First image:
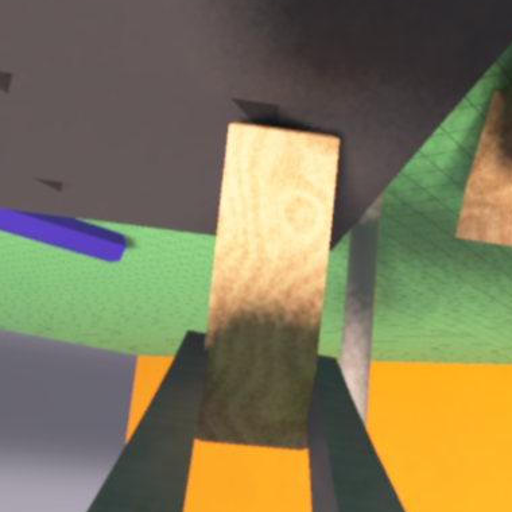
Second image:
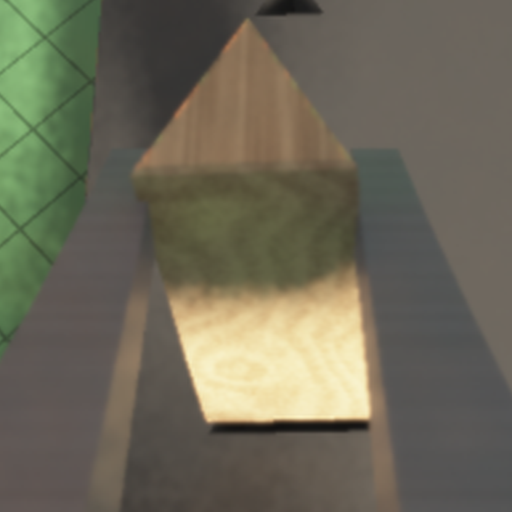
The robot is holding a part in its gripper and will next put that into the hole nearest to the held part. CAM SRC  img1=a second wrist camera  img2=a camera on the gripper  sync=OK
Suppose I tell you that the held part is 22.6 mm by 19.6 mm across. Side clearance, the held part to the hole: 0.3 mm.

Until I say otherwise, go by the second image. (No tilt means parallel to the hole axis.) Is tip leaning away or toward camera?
toward
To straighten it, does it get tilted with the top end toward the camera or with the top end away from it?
Top toward
